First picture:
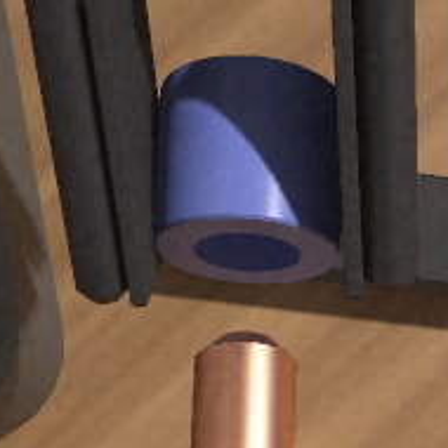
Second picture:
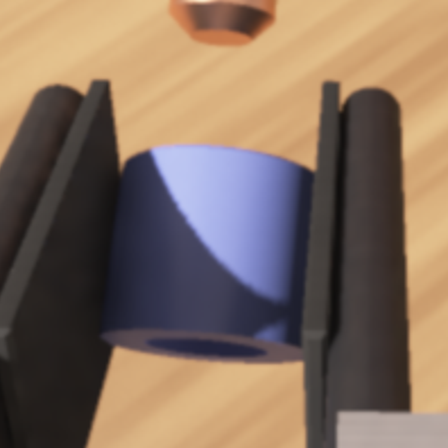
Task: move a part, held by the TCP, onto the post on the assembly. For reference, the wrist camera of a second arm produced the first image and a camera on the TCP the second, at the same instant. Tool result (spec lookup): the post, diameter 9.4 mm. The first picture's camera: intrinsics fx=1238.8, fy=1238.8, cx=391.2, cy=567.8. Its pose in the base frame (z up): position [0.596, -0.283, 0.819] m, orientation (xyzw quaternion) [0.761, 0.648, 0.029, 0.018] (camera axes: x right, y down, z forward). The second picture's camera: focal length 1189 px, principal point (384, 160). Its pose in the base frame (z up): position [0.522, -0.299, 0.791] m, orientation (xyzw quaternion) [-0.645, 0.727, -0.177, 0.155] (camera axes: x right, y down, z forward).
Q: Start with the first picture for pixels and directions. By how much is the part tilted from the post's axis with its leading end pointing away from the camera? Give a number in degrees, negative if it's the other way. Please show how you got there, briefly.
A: Leading end at (247, 253)
10 mm back along its center line: (251, 155)
If it were straight, that would be at (250, 162)
The difference has a component of 7.7 px toward the camera
At about 5.6 px/mm, that's 7.7 / 5.6 = 1.4 mm
Its back end leans asin(1.4 / 10) = 8° that way, so its leading end points away from the camera
Final answer: 8

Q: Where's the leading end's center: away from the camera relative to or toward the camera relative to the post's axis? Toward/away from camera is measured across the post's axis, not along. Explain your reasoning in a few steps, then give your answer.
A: The first picture: leading end at (247, 253), post at (246, 343)
The second picture: leading end at (226, 175), post at (220, 38)
Let g be the gap along the axis, d the offset away from the first picture's camera, and s the offset to the right in the first picture
s ≈ -0.2 mm
In the first picture it looks 8.8 mm out along the axis: 0.91 g - 0.41 d = 8.8
In the second picture it looks 12.2 mm out along the axis: 0.97 g + 0.25 d + 0.07 s = 12.2
Solving: g = 11.5 mm, d = 4.1 mm
Final answer: Away
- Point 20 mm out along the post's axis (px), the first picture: (252, 151)
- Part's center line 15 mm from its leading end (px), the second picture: (207, 342)
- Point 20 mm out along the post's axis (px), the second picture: (205, 265)
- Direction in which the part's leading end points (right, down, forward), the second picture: [0.07, -0.95, 0.30]
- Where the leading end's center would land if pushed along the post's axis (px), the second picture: (234, 51)
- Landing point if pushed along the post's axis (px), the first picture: (244, 362)

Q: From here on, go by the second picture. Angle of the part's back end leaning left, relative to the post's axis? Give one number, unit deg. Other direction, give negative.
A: 3

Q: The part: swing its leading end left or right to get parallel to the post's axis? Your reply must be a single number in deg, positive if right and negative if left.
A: -3

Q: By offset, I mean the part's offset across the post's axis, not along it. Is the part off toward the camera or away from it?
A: away
